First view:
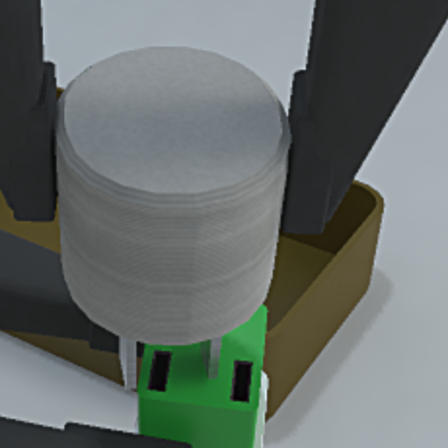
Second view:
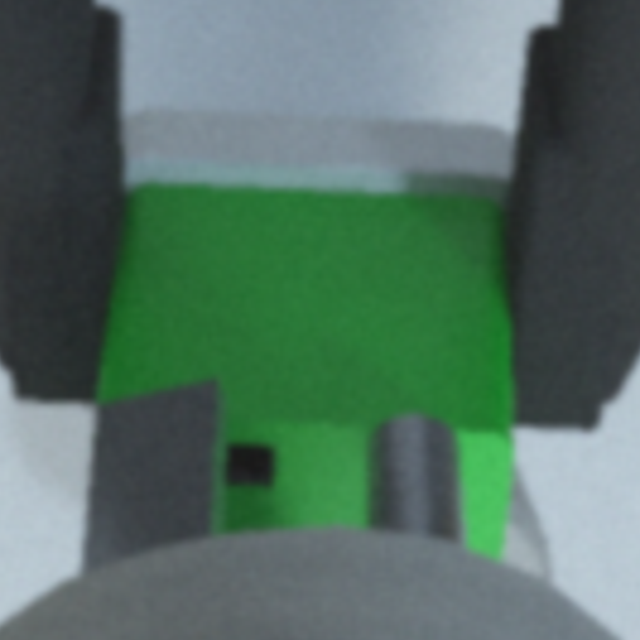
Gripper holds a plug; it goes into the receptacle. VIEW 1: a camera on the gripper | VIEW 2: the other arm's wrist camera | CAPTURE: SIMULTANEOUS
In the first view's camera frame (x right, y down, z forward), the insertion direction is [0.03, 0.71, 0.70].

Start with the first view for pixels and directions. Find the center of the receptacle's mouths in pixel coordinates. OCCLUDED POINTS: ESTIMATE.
(204, 349)
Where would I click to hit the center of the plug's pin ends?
(162, 343)
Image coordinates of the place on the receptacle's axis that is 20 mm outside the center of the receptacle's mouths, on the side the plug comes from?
(208, 266)
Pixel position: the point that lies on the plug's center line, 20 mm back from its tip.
(165, 257)
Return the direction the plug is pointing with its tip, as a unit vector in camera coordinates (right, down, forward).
[0.01, 0.73, 0.69]
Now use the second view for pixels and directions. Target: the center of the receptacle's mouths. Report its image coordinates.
(296, 559)
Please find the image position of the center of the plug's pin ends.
(298, 467)
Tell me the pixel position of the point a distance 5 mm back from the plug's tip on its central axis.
(297, 537)
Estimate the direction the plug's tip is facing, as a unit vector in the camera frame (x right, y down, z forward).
[0.06, -0.64, 0.77]
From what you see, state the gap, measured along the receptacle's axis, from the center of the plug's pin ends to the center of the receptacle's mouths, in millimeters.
0.4
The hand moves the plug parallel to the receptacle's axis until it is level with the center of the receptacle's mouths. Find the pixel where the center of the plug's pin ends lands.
(298, 462)
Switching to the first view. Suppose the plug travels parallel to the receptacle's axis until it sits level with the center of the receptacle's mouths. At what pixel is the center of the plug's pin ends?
(162, 344)
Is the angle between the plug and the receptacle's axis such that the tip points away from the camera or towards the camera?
towards
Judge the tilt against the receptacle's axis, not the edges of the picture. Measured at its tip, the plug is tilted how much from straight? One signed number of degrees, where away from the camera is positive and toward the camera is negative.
-2°
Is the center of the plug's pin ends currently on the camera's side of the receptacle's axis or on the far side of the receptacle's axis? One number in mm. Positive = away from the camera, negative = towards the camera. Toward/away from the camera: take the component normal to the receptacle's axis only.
0.5
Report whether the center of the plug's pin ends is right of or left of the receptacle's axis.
left
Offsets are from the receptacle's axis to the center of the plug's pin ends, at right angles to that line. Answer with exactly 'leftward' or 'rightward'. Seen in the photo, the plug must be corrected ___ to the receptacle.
rightward
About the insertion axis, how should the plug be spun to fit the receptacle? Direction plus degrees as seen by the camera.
CW 18°
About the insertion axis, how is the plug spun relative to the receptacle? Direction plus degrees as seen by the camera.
CCW 18°
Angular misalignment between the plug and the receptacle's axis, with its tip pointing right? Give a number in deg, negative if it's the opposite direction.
-1
